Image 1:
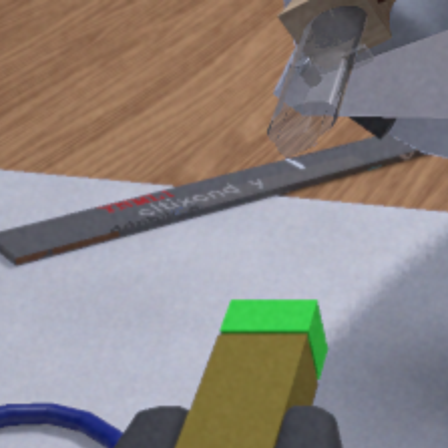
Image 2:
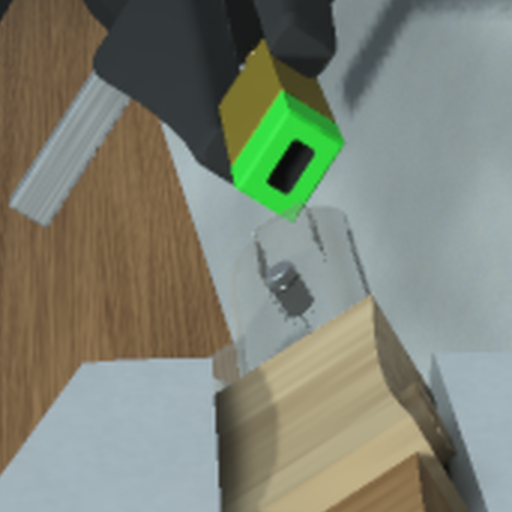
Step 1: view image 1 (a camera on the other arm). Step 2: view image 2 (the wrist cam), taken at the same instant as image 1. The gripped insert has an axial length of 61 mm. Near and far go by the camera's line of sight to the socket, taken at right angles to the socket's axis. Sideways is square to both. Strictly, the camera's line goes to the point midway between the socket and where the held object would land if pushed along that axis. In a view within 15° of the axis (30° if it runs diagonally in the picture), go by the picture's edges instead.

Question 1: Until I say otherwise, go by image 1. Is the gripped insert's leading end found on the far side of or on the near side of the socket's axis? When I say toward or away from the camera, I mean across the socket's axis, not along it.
near side
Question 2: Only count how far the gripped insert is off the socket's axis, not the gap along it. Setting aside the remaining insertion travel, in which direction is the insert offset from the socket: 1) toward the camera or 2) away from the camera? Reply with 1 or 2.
1
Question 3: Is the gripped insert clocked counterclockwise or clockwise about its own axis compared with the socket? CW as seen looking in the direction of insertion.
clockwise
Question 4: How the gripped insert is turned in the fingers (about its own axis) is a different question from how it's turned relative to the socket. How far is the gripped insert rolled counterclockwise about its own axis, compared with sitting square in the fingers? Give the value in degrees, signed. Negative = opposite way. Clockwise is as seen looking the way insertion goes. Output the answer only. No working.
32
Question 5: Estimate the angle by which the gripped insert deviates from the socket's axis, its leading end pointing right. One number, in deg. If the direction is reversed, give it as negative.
1
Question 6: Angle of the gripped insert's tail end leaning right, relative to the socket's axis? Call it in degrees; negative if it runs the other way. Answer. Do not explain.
-1
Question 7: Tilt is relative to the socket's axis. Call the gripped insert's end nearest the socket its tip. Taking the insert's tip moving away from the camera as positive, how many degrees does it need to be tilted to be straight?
-2°
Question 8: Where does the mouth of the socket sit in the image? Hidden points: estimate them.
(281, 322)
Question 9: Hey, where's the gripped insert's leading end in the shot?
(295, 145)
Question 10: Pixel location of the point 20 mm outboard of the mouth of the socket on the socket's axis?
(311, 227)
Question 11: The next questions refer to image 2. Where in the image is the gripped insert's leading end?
(284, 226)
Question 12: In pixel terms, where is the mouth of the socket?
(291, 167)
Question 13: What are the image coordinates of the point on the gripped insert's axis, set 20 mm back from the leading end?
(306, 334)
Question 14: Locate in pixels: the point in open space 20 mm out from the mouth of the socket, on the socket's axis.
(316, 246)
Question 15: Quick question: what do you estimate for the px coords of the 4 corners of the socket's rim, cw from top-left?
(294, 137), (316, 151), (287, 196), (265, 182)
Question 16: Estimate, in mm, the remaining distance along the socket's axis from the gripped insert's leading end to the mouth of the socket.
29.1 mm
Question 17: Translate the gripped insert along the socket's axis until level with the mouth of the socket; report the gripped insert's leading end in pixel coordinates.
(253, 113)
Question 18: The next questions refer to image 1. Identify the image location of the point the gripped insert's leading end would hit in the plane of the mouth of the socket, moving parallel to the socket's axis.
(246, 277)
